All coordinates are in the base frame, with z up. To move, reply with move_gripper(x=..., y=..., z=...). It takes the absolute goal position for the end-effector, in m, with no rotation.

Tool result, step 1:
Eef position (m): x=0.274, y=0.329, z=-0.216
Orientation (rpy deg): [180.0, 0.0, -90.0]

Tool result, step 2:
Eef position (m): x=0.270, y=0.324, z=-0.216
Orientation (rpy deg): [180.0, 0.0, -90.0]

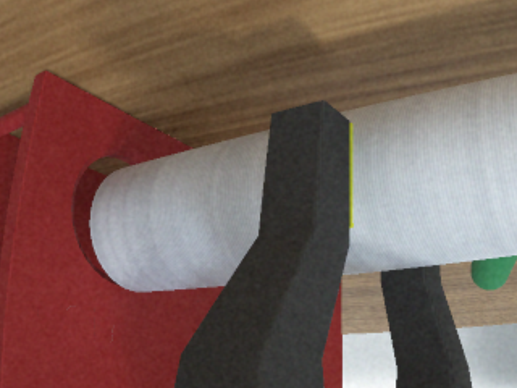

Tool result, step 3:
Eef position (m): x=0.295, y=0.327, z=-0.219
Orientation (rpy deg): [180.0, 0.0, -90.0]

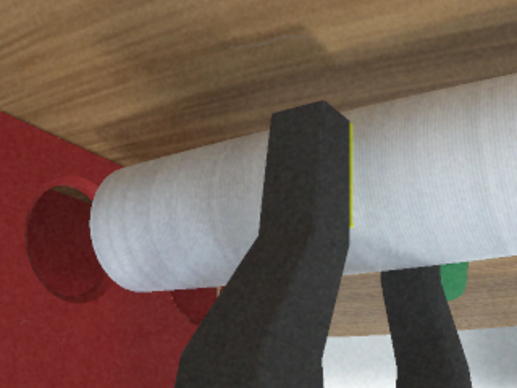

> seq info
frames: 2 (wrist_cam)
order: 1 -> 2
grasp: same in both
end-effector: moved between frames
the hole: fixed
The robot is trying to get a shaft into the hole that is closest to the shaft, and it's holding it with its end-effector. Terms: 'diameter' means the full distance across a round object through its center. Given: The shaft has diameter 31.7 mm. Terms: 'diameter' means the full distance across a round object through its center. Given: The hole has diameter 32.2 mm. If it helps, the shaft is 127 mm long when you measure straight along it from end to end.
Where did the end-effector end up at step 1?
x=0.274, y=0.329, z=-0.216

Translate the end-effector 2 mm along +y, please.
move_gripper(x=0.295, y=0.329, z=-0.219)

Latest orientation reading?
[180.0, 0.0, -90.0]
